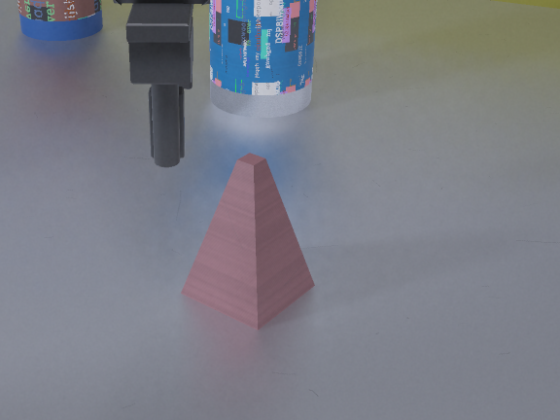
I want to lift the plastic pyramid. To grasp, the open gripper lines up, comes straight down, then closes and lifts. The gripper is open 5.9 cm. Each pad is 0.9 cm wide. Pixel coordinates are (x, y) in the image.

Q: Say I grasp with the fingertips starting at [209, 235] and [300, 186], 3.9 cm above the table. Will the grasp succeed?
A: Yes.
